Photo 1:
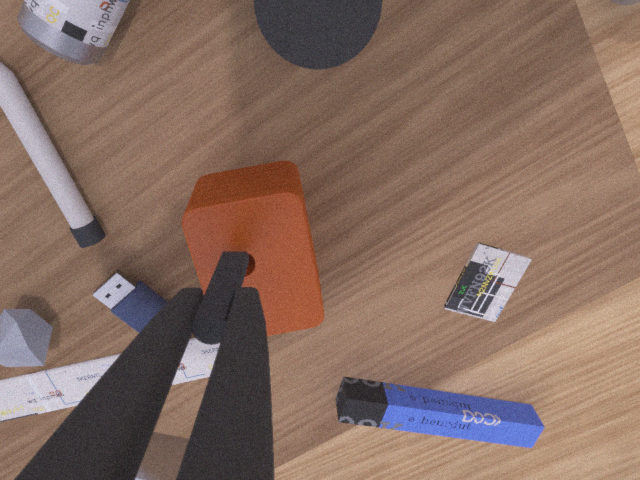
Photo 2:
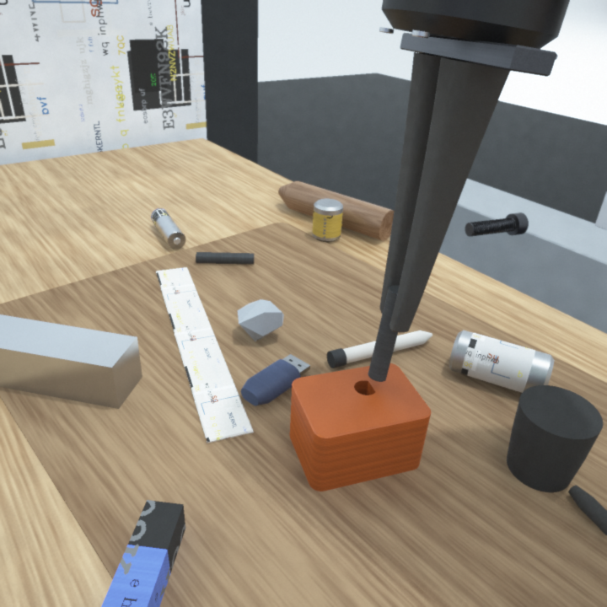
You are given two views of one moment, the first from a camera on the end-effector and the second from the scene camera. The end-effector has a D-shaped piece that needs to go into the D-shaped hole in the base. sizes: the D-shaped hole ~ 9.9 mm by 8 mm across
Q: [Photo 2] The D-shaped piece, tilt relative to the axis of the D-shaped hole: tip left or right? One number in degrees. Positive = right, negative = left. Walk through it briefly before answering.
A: Tip at [377, 376]
20 mm back along its center line: [387, 336]
If it were straight, that would be at [383, 338]
The difference has a component of 3.9 px right
At about 2.45 px/mm, that's 3.9 / 2.45 = 1.6 mm
Its tail end leans asin(1.6 / 20) = 5° that way, so its tip points left
Answer: -5
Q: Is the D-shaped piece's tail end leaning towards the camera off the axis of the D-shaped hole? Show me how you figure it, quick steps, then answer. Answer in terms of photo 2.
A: Tip at [377, 376]
20 mm back along its center line: [387, 336]
If it were straight, that would be at [383, 338]
The difference has a component of 2.5 px away from the camera
At about 1.35 px/mm, that's 2.5 / 1.35 = 1.9 mm
Its tail end leans asin(1.9 / 20) = 5° that way, so its tip points towards the camera
Answer: no
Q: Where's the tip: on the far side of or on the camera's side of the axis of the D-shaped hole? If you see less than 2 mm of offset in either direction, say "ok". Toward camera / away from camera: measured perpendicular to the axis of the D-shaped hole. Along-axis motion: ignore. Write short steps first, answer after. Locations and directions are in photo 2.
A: Photo 2: tip at [377, 376], D-shaped hole at [365, 387]
Photo 1: tip at [235, 258], D-shaped hole at [240, 264]
Let g be the gap along the axis, d the offset away from photo 2's camera, and s the offset to the right in photo 2
s ≈ 4.5 mm
In photo 2 it looks 5.7 mm out along the axis: 0.77 g + 0.63 d - 0.01 s = 5.7
In photo 1 it looks -1.7 mm across the axis (right is positive): -0.99 d + 0.17 s = -1.7
Solving: g = 5.4 mm, d = 2.5 mm
Answer: far side
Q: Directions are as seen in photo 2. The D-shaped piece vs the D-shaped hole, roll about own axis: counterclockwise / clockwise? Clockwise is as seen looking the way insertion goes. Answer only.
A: clockwise
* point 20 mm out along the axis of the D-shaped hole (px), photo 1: [235, 299]
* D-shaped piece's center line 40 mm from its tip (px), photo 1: [211, 325]
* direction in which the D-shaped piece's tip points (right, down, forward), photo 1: [-0.01, -0.36, 0.93]
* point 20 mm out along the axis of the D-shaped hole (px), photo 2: [370, 350]
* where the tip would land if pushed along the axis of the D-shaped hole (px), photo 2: [376, 385]
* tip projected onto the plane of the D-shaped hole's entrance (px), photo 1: [236, 250]
